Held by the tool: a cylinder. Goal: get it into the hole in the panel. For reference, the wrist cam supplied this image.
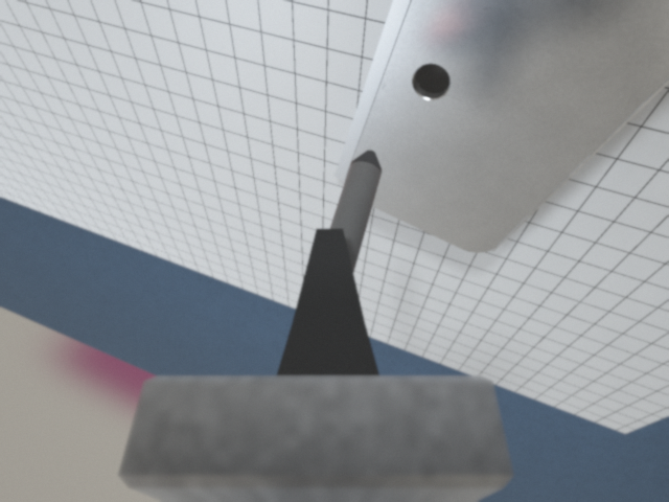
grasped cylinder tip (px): (370, 153)
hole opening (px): (431, 82)
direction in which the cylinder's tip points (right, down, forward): [0.27, -0.86, 0.43]
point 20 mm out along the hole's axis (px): (411, 123)
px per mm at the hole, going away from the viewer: 3.3
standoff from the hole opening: 30.5 mm
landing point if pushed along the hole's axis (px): (404, 89)
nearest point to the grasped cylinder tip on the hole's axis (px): (400, 148)
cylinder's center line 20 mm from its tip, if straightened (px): (342, 207)

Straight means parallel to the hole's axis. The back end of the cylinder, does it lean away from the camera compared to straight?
Yes

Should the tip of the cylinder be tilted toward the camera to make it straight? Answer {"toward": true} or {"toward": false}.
{"toward": false}

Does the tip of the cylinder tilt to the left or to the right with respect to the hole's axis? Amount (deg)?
left, 8.4°

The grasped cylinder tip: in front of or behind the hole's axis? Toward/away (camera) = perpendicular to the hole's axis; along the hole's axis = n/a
behind

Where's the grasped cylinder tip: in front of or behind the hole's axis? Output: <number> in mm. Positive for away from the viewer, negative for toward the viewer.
5.7
